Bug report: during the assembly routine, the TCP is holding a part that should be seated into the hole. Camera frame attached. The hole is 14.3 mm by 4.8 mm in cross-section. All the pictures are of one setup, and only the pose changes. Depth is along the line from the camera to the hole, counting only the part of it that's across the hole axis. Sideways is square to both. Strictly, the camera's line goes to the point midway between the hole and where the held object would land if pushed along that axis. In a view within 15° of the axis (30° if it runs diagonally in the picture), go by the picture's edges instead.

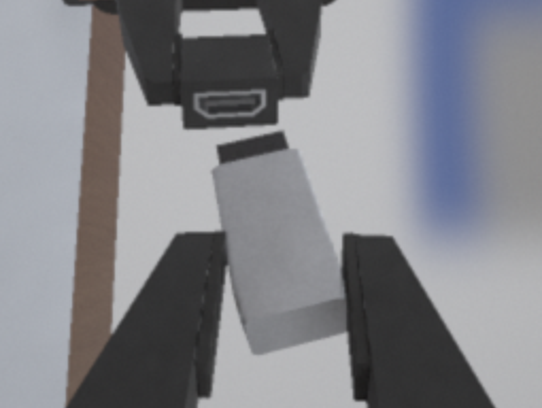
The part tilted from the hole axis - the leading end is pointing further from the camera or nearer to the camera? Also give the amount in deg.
nearer, 7°

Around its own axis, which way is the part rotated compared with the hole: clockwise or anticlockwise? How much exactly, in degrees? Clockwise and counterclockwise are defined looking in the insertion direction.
anticlockwise, 8°

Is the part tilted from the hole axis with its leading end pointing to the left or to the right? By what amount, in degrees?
left, 5°

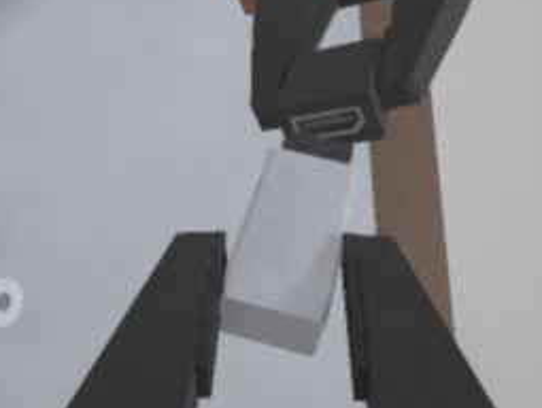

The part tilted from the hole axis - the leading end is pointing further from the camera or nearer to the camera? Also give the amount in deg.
nearer, 2°

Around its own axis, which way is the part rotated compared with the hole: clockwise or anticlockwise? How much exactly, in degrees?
clockwise, 27°

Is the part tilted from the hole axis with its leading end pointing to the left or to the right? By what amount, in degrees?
0°

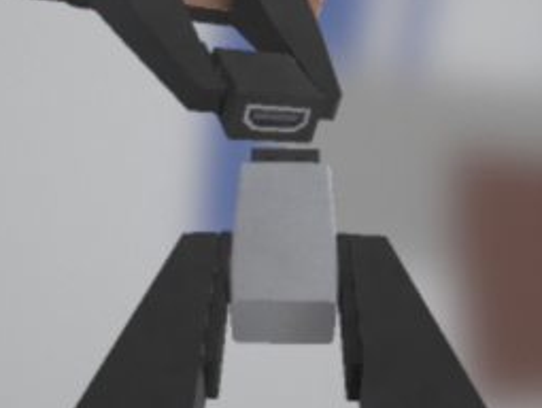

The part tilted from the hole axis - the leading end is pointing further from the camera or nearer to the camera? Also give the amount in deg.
further, 10°

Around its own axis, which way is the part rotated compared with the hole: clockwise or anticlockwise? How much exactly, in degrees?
anticlockwise, 15°

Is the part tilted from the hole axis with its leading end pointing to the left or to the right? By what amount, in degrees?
right, 17°

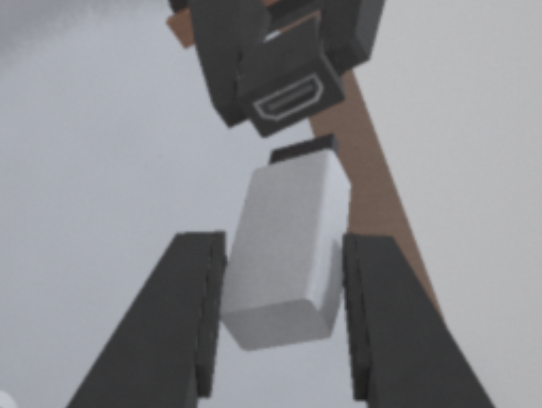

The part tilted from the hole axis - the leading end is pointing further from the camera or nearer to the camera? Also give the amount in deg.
nearer, 4°

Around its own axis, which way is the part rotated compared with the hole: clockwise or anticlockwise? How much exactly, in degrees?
clockwise, 5°

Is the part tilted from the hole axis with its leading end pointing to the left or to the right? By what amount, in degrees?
right, 8°

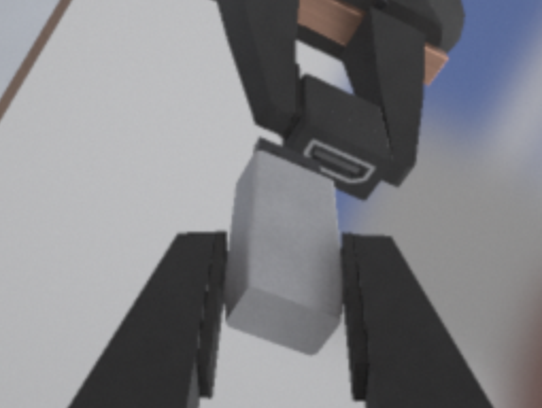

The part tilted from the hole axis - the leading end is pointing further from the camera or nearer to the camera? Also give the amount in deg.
0°

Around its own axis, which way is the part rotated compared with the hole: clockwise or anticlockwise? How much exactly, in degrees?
anticlockwise, 1°

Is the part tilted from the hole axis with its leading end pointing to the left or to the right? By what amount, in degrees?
0°

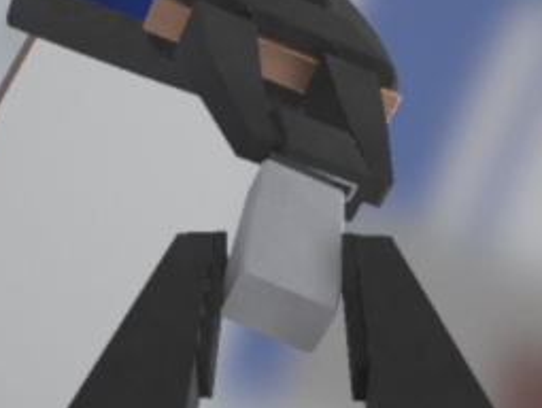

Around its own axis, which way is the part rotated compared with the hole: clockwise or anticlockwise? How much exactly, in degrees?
anticlockwise, 1°

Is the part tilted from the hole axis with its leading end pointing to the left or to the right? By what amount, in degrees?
right, 12°

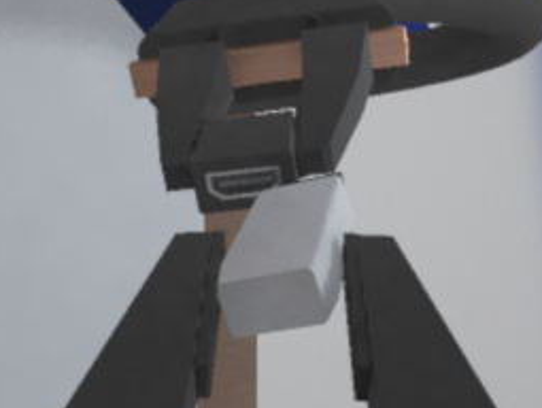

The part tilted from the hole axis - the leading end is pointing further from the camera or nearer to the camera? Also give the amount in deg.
further, 4°

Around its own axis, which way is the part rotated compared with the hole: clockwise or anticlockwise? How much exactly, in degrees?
anticlockwise, 9°

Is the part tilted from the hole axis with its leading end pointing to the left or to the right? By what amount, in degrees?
right, 9°

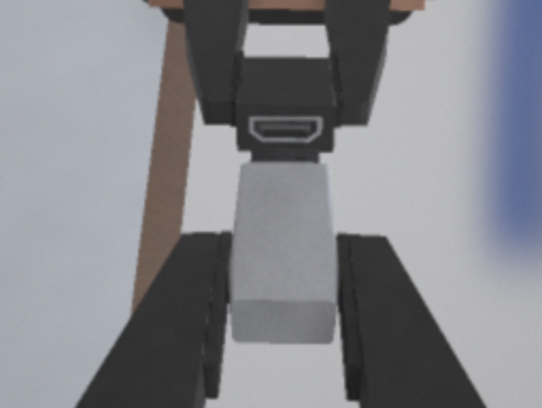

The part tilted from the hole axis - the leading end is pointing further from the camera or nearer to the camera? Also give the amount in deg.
0°

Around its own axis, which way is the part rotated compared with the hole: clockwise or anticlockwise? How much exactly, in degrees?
0°

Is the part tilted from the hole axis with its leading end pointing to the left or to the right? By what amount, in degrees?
0°
